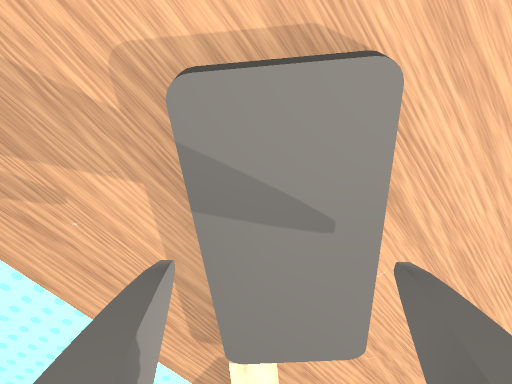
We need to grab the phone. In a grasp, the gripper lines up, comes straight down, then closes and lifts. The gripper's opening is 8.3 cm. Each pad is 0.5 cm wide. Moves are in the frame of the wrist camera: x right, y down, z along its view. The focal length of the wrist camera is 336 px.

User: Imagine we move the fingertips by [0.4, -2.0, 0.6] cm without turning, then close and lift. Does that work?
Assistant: Yes

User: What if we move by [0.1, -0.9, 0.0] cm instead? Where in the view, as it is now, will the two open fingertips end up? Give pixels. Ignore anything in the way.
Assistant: [176, 239] and [396, 241]

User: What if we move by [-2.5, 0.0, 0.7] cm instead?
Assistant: [117, 260] and [324, 262]
